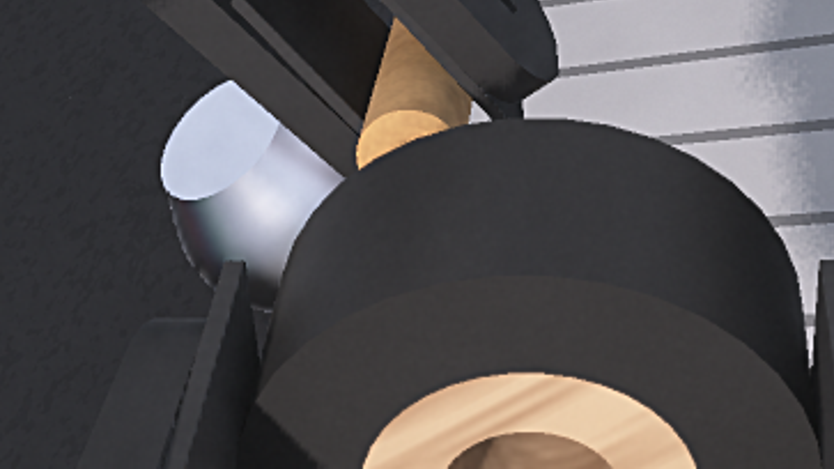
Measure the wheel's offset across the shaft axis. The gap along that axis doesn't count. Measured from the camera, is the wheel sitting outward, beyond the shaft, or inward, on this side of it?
Inward
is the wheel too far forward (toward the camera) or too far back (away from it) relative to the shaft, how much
too far forward, 7 mm
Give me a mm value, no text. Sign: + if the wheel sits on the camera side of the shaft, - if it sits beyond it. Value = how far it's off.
7
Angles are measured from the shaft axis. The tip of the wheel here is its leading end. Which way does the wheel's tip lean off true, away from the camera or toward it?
Toward
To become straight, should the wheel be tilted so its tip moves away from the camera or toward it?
It should be tilted so its tip moves away from the camera.
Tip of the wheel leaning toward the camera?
Yes
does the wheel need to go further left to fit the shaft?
yes
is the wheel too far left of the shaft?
no
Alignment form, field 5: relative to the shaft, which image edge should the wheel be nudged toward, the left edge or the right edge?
Left edge
